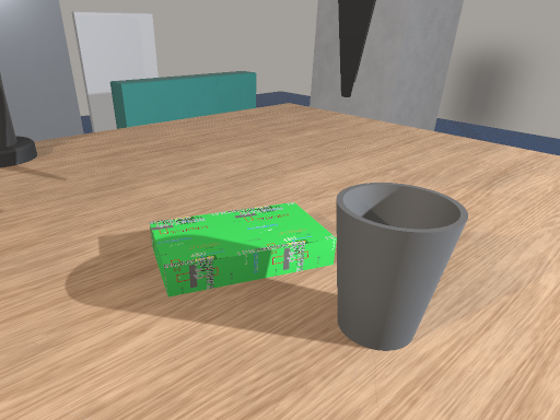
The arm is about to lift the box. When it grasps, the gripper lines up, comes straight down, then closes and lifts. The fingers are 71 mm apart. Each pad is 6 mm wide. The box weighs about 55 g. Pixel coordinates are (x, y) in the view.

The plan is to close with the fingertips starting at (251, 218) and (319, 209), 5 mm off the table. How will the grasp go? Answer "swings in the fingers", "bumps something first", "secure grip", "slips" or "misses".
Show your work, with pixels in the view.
Way in: clear.
Between the pads: nothing. They close 13 mm to the side of it.
Answer: misses
